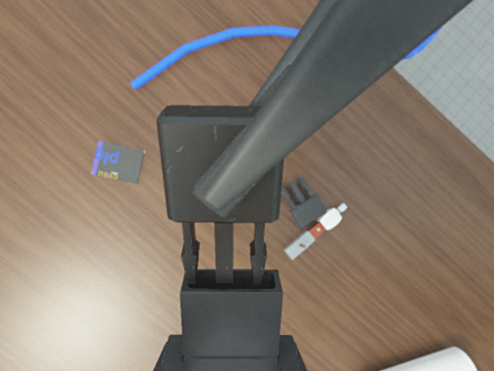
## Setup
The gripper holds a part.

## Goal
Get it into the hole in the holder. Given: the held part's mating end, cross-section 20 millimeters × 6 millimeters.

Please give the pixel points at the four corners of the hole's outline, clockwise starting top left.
(190, 270), (273, 271), (276, 289), (186, 288)

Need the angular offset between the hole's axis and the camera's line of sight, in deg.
55°

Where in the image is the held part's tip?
(224, 275)

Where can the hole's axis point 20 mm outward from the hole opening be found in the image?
(232, 205)

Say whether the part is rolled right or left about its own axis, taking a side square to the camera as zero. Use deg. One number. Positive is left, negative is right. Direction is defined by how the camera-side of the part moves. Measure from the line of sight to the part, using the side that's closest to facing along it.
+3

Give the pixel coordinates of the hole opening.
(231, 279)

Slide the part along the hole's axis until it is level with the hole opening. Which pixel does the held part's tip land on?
(224, 278)

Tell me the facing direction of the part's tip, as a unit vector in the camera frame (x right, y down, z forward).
[-0.01, 0.85, 0.53]

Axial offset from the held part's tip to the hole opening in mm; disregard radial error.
0.7 mm

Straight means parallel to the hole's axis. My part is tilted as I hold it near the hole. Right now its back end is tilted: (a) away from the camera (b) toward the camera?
b

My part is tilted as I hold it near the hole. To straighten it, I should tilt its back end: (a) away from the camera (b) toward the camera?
a

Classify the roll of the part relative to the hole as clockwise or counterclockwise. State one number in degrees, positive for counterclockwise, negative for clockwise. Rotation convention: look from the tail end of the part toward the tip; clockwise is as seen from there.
-1

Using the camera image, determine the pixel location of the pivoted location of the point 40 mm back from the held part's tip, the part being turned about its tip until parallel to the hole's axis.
(225, 111)
